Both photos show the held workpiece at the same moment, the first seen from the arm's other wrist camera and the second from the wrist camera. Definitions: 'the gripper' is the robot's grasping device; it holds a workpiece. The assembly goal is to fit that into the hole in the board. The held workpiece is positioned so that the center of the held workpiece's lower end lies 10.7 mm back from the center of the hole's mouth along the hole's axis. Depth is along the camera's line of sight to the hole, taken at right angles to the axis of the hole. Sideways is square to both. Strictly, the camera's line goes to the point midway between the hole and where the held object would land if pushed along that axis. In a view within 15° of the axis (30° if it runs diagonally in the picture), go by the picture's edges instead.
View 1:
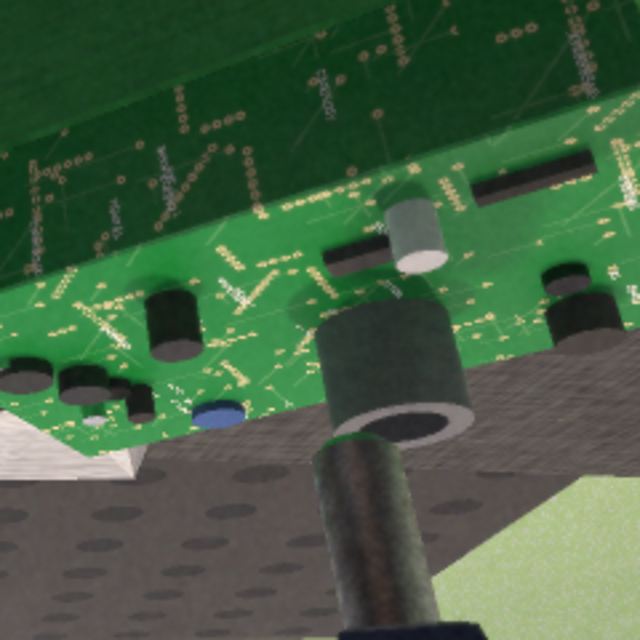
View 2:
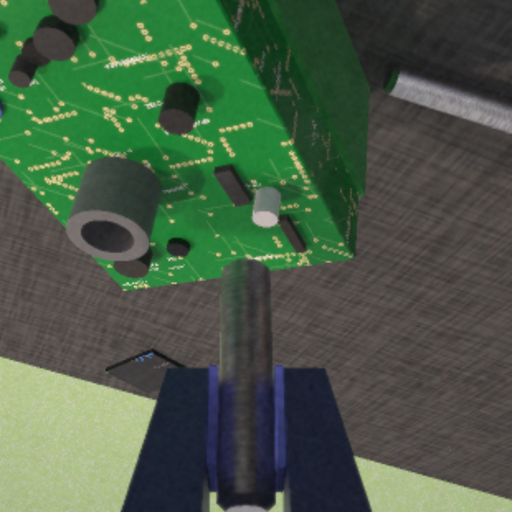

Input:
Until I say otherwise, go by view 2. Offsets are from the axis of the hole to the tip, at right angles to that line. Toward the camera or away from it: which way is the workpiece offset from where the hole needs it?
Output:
Toward
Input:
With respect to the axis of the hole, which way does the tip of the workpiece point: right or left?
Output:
Left
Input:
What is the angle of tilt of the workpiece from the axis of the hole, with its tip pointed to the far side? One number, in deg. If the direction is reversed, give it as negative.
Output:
1.5
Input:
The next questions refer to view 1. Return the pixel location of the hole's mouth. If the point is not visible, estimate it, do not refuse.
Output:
x=403, y=427
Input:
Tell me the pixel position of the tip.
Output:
x=352, y=445
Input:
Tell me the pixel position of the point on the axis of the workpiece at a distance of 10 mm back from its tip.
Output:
x=374, y=544
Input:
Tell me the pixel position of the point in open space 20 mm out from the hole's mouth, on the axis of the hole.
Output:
x=441, y=600
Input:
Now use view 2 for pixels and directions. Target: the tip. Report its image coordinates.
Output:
x=245, y=267
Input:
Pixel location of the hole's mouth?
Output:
x=107, y=236
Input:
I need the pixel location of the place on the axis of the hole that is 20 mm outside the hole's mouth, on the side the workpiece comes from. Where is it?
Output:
x=81, y=330
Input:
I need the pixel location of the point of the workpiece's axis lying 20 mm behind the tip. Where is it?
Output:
x=246, y=378
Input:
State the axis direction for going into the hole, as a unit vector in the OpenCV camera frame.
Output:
[0.13, -0.80, 0.59]
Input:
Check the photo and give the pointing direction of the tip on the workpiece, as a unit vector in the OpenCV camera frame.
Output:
[0.00, -0.80, 0.60]
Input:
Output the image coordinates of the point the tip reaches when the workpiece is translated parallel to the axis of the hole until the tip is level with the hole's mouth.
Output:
x=253, y=216
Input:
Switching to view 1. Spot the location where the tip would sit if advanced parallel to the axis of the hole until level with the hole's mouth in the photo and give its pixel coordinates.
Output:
x=331, y=342
